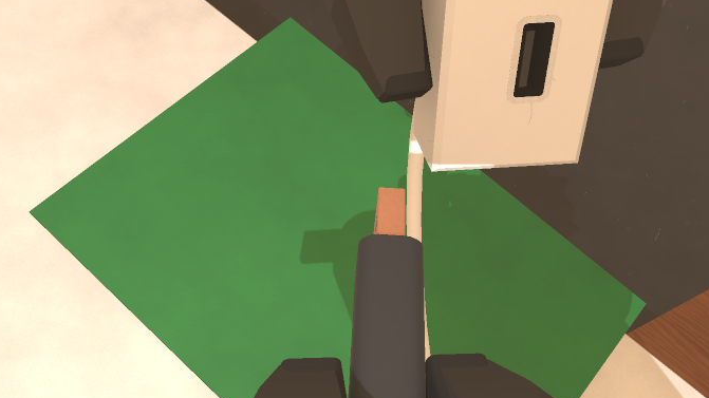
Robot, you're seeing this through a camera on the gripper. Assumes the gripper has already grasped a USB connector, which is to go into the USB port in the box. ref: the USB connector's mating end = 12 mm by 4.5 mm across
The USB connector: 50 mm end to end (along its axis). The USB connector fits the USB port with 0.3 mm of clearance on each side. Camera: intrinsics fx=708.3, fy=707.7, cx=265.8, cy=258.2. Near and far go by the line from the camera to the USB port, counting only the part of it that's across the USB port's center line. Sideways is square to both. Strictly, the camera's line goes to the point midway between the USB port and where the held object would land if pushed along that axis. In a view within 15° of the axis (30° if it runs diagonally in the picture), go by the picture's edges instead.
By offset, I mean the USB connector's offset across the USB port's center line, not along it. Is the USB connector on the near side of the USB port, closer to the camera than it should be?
No
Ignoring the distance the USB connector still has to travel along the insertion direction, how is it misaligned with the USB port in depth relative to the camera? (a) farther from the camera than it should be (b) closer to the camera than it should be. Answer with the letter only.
a
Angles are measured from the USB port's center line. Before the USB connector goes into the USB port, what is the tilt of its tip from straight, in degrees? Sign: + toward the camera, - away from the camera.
+9°
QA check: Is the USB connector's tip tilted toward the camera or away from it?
The tip is tilted 9° toward the camera.
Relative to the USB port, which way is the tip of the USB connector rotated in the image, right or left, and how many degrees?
Right, 16 degrees
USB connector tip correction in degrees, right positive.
-16
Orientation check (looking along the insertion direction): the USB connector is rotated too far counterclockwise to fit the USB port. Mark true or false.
False
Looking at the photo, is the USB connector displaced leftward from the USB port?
Yes
